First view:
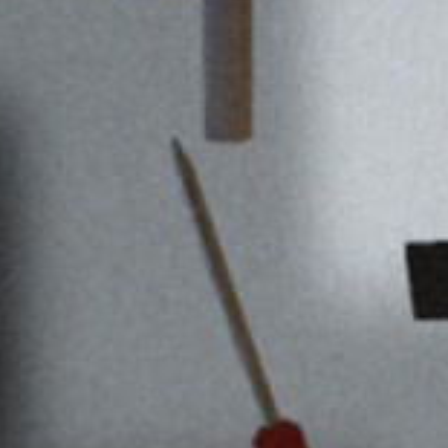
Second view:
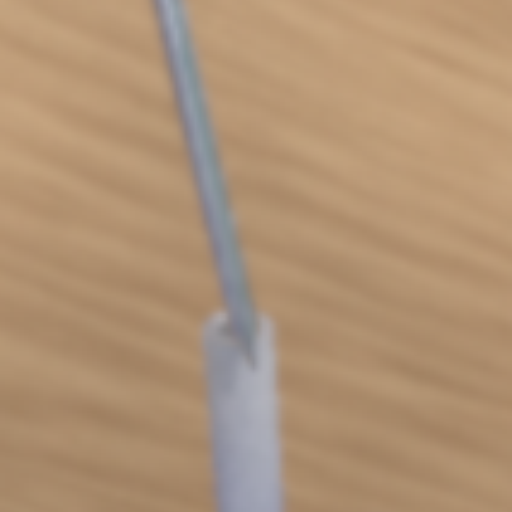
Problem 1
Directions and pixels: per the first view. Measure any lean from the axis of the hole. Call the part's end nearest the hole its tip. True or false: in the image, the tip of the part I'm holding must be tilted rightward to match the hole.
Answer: True

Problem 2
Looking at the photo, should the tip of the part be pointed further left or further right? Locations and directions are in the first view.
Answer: It should be pointed further right.

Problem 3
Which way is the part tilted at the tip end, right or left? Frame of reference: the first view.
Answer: Left

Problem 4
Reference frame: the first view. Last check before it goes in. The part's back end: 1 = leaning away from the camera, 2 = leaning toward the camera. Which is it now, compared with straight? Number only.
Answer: 2

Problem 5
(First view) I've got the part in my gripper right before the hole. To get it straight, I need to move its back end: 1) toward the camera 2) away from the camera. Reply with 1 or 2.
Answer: 2

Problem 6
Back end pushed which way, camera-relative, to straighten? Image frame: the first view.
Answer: Away from the camera.

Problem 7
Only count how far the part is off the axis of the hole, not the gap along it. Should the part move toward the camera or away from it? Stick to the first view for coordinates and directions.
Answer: toward

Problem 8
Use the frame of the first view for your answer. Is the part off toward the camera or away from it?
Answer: away

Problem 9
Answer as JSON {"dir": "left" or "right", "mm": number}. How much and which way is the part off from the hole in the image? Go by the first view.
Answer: {"dir": "left", "mm": 6.5}

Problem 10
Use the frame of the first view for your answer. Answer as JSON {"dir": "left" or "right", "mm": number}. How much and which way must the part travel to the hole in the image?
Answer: {"dir": "right", "mm": 6.5}
